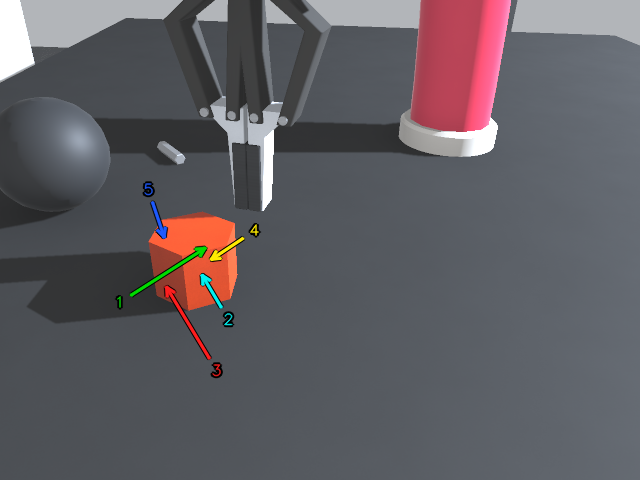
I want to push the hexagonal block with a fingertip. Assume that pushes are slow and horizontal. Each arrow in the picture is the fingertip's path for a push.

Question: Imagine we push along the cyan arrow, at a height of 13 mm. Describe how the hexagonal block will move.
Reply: It slides along with almost no turn.

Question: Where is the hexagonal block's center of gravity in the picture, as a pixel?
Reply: (195, 259)
